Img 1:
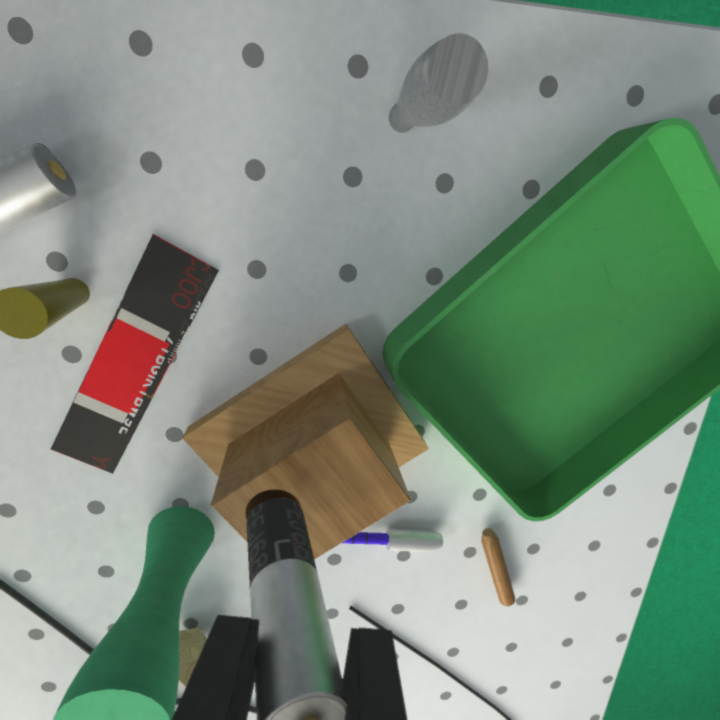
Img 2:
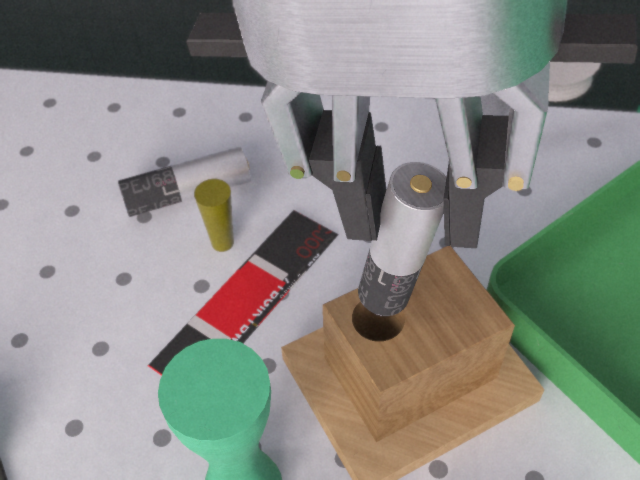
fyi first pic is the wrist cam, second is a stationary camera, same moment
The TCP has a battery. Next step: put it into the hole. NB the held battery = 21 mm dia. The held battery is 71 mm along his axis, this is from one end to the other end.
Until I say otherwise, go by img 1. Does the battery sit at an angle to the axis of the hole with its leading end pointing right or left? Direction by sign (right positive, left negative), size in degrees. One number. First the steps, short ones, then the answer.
Leading end at (275, 521)
50 mm back along its center line: (293, 646)
If it were straight, that would be at (266, 647)
The difference has a component of 26.8 px right
At about 3.83 px/mm, that's 26.8 / 3.83 = 7.0 mm
Its tail end leans asin(7.0 / 50) = 8° that way, so its leading end points left
So: -8
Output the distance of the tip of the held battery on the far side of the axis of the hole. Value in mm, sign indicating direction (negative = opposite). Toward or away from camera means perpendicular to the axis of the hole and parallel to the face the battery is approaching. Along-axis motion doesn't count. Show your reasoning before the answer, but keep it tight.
Img 1: leading end at (275, 521), hole at (273, 512)
Img 2: leading end at (383, 293), hole at (378, 318)
Let g be the gap along the axis, d the offset away from img 1's camera, and s the offset to the right in img 1
s ≈ 0.9 mm
In img 1 it looks 2.9 mm out along the axis: 0.61 g + 0.79 d = 2.9
In img 2 it looks 10.0 mm out along the axis: 0.52 g - 0.85 d - 0.08 s = 10.0
Solving: g = 11.2 mm, d = -5.0 mm
So: -5.0
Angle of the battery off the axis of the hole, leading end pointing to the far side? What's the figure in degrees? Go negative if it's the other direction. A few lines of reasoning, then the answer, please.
If it were straight, the battery would be seen about 39° from end-on
It's seen about 40° from end-on
Its tail end leans 40 - 39 = 1° to the far side, so its leading end points to the near side
So: -1
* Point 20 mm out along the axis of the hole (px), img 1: (270, 549)
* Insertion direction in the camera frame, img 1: [-0.13, -0.33, 0.94]
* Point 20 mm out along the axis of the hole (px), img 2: (380, 291)
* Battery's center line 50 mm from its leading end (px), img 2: (408, 220)
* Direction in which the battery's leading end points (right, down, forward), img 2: [-0.11, 0.57, 0.81]
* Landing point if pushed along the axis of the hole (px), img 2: (382, 308)
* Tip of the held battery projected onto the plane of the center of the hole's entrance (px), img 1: (277, 502)
